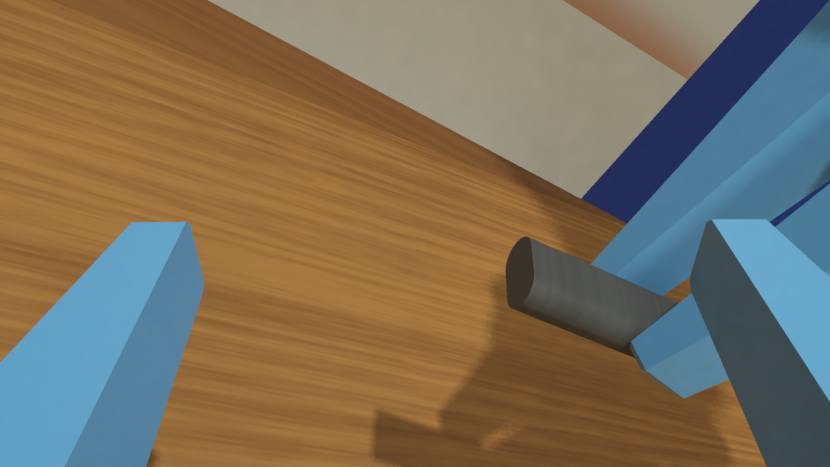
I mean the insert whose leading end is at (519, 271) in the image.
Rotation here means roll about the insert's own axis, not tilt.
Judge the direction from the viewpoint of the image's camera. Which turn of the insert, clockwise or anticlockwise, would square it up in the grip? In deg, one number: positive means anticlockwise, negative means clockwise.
11

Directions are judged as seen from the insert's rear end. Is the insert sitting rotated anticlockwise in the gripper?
Yes
